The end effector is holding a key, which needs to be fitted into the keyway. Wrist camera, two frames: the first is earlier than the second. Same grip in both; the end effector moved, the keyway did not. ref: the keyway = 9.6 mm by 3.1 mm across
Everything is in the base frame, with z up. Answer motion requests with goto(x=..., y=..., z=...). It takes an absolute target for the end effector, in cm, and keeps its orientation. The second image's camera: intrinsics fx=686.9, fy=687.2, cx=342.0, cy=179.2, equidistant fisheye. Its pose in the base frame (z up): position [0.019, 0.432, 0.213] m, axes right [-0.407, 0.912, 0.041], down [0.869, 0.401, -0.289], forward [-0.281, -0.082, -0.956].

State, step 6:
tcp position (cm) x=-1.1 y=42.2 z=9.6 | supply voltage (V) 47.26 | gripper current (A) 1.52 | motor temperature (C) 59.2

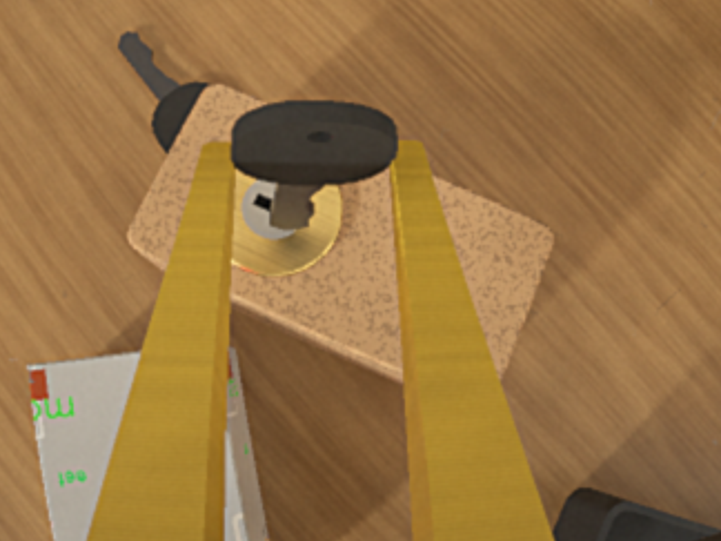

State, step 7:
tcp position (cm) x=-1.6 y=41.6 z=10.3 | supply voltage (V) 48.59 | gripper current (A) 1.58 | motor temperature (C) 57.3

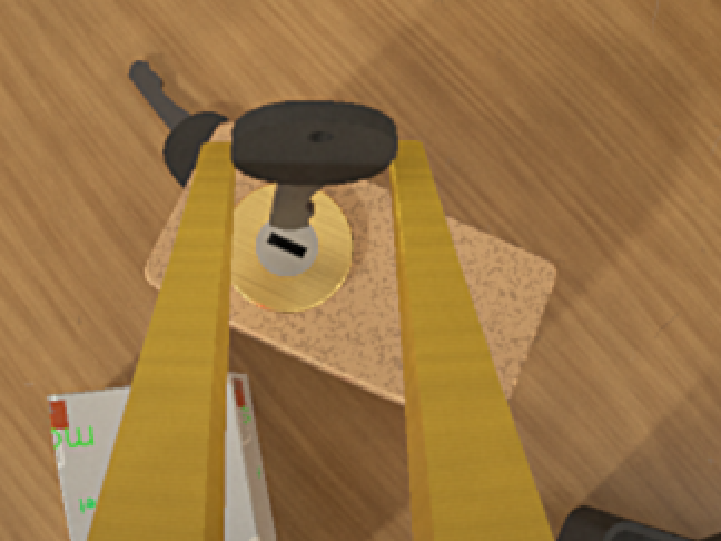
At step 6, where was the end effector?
x=-1.1 y=42.2 z=9.6
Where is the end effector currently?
x=-1.6 y=41.6 z=10.3
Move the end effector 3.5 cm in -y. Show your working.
Now at x=-1.6 y=41.6 z=10.3
Move by x=0.0 y=-3.5 z=0.0
x: -1.6 + 0.0 = -1.6
y: 41.6 - 3.5 = 38.1
z: 10.3 + 0.0 = 10.3
Answer: goto(x=-1.6, y=38.1, z=10.3)
